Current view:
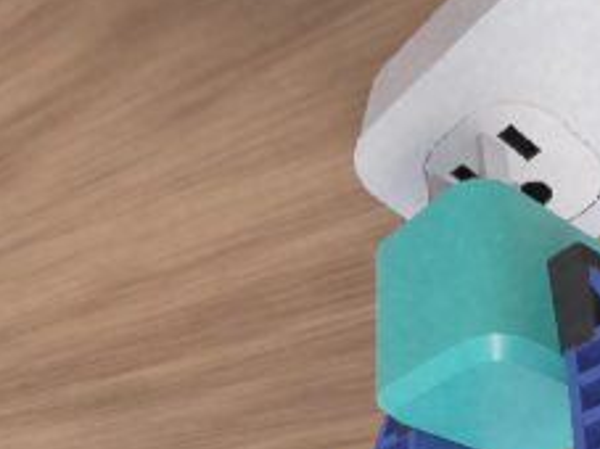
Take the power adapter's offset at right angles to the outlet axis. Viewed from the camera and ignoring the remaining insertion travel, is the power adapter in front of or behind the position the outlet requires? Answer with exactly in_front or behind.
in_front
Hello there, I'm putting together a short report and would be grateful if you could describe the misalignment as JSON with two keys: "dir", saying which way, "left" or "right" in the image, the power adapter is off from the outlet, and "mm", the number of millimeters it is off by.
{"dir": "left", "mm": 5.3}
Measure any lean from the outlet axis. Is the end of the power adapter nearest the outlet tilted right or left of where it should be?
left
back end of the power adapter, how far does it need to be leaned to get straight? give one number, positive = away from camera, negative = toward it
-6°
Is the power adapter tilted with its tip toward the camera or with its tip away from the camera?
It's tilted 6° with its tip toward the camera.
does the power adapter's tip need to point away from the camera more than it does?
yes
